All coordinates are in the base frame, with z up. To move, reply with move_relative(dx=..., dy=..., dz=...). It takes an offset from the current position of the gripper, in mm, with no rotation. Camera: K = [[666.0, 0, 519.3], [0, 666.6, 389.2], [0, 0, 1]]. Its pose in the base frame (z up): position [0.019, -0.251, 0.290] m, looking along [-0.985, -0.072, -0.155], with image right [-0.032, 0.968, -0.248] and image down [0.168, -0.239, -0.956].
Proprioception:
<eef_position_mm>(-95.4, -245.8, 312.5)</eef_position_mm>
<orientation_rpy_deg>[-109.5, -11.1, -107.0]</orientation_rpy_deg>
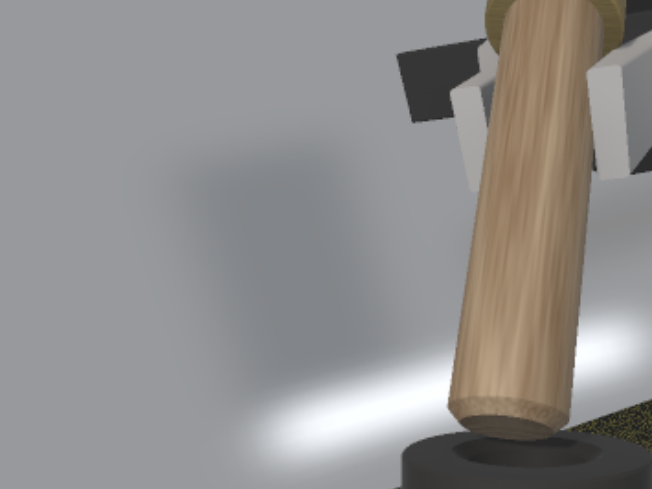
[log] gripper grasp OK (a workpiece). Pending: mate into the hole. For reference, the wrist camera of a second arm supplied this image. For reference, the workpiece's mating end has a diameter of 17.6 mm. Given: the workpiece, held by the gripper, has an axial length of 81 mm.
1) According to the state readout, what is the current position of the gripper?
(-95.4, -245.8, 312.5)

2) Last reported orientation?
[-109.5, -11.1, -107.0]
